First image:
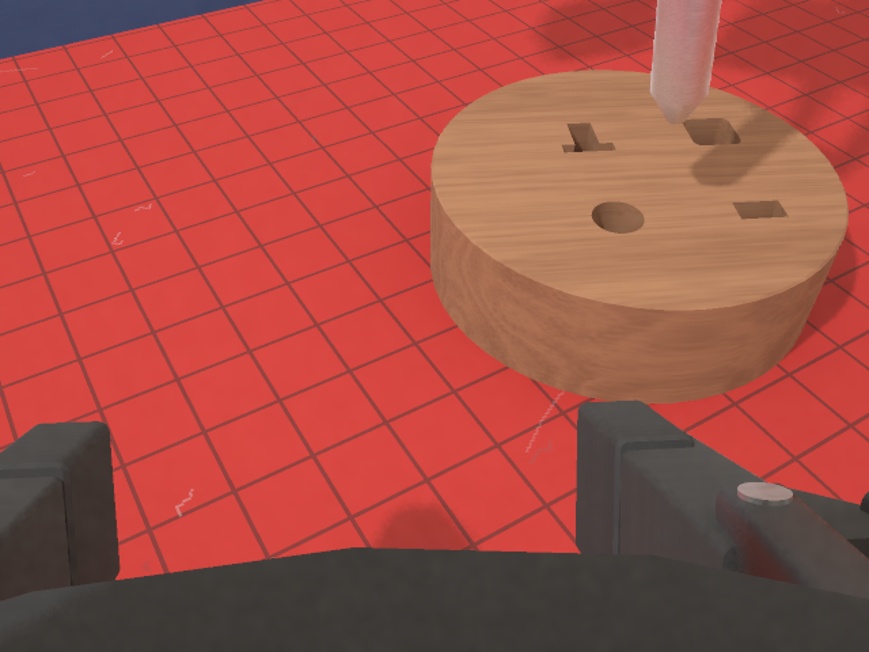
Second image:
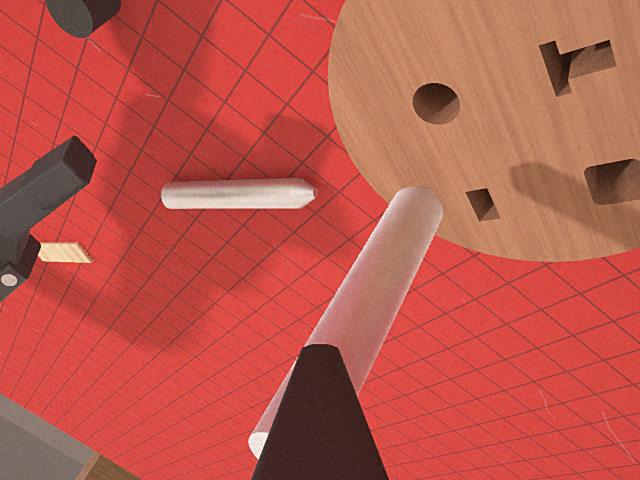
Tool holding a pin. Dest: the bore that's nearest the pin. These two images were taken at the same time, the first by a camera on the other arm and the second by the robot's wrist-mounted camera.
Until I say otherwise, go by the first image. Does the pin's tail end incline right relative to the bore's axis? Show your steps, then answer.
Tip at [675, 119]
20 mm back along its center line: [685, 36]
If it were straight, that would be at [696, 35]
The difference has a component of 10.6 px left
At about 4.88 px/mm, that's 10.6 / 4.88 = 2.2 mm
Its tail end leans asin(2.2 / 20) = 6° that way, so its tip points right
Final answer: no

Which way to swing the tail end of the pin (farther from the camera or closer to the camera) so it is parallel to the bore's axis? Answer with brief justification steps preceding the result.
Tip at [675, 119]
20 mm back along its center line: [685, 36]
If it were straight, that would be at [696, 35]
The difference has a component of 2.0 px closer to the camera
At about 2.1 px/mm, that's 2.0 / 2.1 = 1.0 mm
Its tail end leans asin(1.0 / 20) = 3° that way, so its tip points farther from the camera
Final answer: farther

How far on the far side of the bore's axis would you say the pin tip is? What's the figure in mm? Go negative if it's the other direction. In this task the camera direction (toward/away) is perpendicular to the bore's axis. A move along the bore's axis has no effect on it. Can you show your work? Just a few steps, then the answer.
The first image: tip at [675, 119], bore at [617, 217]
The second image: tip at [426, 192], bore at [435, 104]
Let g be the gap along the axis, d the offset away from the first image's camera, and s the offset to the right in the first image
s ≈ 8.1 mm
In the first image it looks 23.8 mm out along the axis: 0.81 g + 0.59 d - 0.01 s = 23.8
In the second image it looks 6.5 mm across the axis (right is positive): 0.94 d + 0.34 s = 6.5
Solving: g = 26.6 mm, d = 4.0 mm
Final answer: 4.0

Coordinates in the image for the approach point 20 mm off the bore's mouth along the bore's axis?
[632, 147]

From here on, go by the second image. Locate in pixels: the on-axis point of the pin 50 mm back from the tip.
[349, 334]

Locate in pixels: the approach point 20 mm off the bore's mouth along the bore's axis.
[417, 147]

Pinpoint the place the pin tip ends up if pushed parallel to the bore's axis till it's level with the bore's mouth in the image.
[450, 130]

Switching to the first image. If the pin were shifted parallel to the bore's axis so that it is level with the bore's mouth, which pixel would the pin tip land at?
[652, 214]
